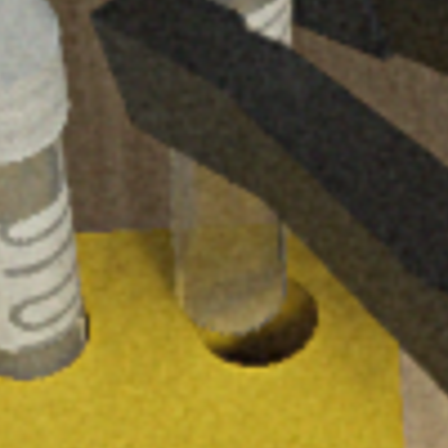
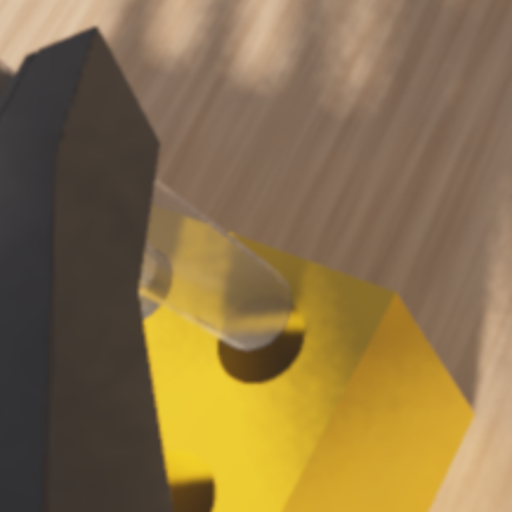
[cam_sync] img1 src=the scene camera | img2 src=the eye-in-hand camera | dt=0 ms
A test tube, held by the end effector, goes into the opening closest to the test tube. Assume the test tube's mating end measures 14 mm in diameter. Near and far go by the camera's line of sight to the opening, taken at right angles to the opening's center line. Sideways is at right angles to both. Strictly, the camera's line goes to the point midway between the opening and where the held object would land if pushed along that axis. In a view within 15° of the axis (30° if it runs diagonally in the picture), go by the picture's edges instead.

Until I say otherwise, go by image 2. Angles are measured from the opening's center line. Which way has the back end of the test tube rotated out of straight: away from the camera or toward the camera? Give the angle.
Toward the camera, 6.1°
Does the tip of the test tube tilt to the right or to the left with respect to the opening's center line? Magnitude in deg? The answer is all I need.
right, 7.6°
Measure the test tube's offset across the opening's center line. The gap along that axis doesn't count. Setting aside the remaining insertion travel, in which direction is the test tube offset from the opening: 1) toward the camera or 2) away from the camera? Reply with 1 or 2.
2
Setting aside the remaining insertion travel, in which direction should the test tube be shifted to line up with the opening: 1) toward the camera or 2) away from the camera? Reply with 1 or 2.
1
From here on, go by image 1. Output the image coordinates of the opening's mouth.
(256, 318)
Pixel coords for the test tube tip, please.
(231, 288)
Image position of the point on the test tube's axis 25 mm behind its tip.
(230, 187)
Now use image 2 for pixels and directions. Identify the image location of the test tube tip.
(254, 308)
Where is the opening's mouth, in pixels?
(260, 339)
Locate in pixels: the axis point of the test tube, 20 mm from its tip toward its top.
(198, 270)
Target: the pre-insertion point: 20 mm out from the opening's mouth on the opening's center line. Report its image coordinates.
(208, 282)
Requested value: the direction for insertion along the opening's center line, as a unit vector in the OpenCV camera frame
[0.40, 0.53, 0.75]
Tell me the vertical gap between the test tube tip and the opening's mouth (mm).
1.2 mm
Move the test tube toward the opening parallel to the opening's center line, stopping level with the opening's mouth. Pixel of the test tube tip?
(257, 311)
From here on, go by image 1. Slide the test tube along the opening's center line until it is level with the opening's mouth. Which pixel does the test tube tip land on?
(231, 294)
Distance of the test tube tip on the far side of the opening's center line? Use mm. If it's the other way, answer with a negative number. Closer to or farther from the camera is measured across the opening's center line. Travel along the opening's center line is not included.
4.2
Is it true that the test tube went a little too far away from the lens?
Yes
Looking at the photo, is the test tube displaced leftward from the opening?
Yes
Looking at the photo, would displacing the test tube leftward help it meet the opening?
No
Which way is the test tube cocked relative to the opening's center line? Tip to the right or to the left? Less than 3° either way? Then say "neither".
neither
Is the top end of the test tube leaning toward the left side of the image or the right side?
Right side
